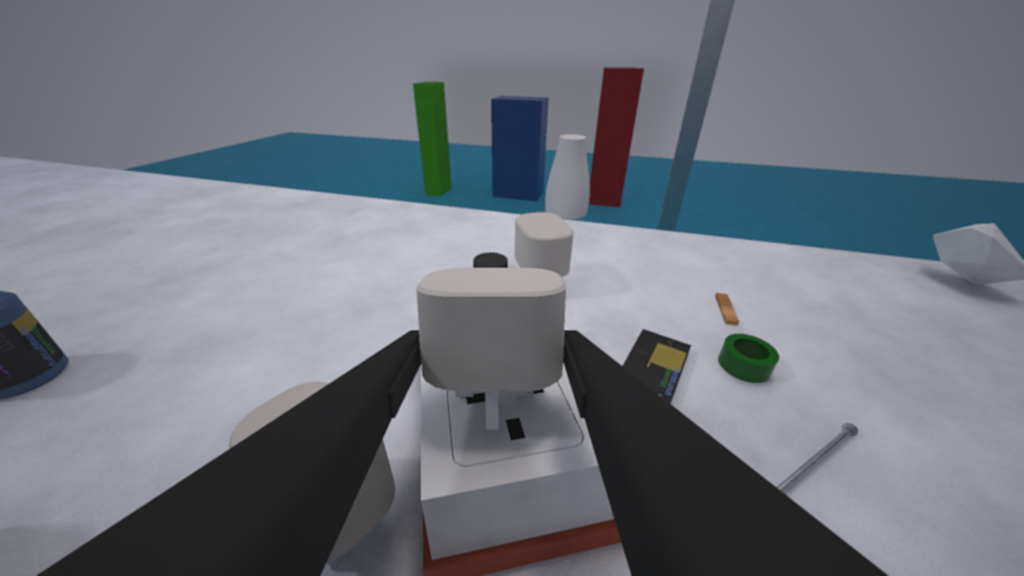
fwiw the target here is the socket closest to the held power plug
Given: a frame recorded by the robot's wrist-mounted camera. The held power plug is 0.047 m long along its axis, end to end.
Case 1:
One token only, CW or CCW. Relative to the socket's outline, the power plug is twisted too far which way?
CW
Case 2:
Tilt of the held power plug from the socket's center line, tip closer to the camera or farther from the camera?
closer
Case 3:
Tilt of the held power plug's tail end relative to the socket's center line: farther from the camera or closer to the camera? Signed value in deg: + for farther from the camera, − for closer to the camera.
12
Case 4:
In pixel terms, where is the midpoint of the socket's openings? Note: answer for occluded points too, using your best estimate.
[510, 412]
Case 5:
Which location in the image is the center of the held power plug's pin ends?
[493, 409]
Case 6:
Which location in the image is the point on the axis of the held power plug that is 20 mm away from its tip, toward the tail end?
[493, 356]
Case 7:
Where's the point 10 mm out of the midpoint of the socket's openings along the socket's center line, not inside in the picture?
[510, 390]
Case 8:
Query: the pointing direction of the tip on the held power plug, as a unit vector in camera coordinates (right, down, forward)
[0.00, 0.96, 0.26]
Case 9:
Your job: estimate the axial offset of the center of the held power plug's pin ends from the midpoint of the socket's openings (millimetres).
2.5
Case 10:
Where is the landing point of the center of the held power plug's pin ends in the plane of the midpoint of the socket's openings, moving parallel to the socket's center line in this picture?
[494, 415]
